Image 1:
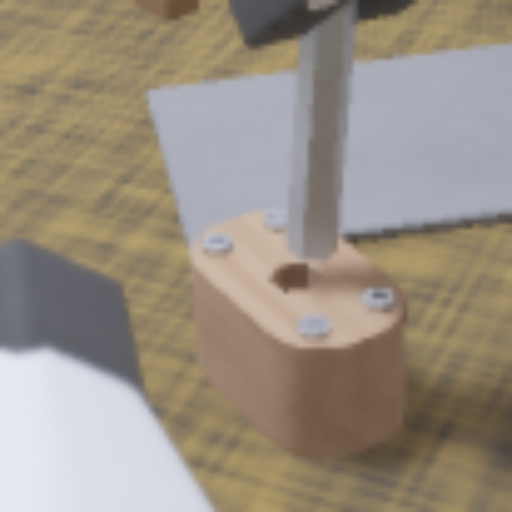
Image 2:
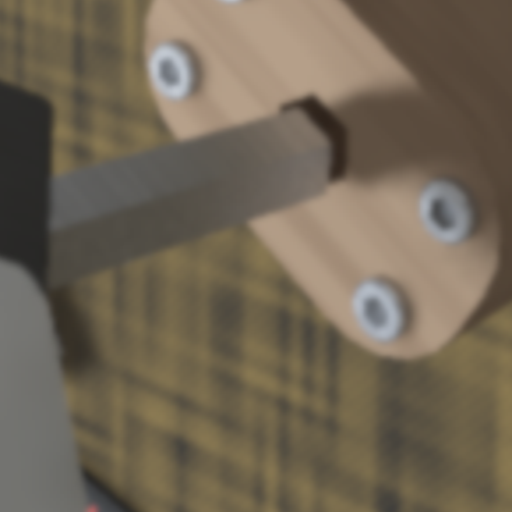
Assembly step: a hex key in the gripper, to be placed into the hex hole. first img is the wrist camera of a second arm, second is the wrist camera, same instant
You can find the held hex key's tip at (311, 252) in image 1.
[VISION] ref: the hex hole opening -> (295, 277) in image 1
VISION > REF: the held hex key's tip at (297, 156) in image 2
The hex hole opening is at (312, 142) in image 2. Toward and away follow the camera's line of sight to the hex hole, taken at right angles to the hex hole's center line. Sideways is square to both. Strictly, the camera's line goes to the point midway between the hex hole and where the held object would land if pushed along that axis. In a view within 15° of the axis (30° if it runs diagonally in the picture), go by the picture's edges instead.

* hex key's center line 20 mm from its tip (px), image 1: (320, 129)
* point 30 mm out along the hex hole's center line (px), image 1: (291, 102)
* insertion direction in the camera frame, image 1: [0.09, 0.83, 0.55]
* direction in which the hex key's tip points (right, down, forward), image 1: [0.01, 0.88, 0.48]
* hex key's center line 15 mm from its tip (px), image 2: (170, 196)
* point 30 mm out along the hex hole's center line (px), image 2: (36, 269)
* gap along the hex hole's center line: 5 mm
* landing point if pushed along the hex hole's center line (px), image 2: (334, 139)
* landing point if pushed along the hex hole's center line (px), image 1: (311, 278)
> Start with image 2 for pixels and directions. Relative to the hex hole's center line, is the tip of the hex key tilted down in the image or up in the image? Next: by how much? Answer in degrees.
5° down
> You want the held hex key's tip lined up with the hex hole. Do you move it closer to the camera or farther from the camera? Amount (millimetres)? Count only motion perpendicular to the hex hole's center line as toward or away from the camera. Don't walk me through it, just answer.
2 mm farther
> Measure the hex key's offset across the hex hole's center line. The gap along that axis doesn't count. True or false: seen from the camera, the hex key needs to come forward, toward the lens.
False
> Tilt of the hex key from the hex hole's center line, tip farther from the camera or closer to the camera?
farther
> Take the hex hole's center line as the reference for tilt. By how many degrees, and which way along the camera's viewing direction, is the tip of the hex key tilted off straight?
5° away from the camera
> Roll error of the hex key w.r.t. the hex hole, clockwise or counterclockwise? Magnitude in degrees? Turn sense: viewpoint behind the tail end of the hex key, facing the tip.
2° counterclockwise
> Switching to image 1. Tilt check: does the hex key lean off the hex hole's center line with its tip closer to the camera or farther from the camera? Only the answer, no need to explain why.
closer
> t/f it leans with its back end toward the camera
false
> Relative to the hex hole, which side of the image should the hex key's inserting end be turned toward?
Right
